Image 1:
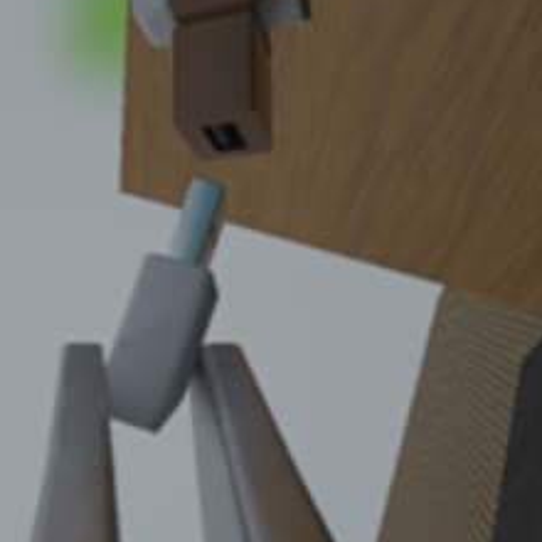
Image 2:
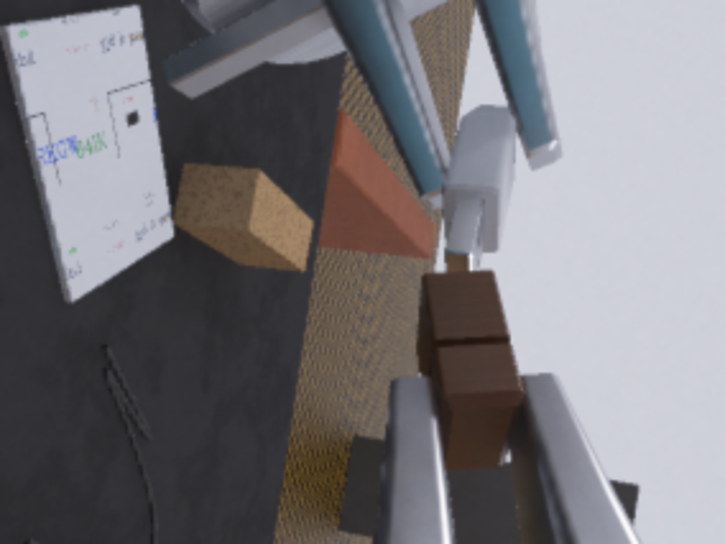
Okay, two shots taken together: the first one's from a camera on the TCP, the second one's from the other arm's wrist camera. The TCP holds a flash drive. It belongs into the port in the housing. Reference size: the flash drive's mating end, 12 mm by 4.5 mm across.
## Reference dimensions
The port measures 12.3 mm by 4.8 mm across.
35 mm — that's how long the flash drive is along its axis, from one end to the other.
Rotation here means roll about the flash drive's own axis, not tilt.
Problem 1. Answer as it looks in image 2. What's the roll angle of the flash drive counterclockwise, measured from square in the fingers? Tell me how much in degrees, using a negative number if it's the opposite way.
-18
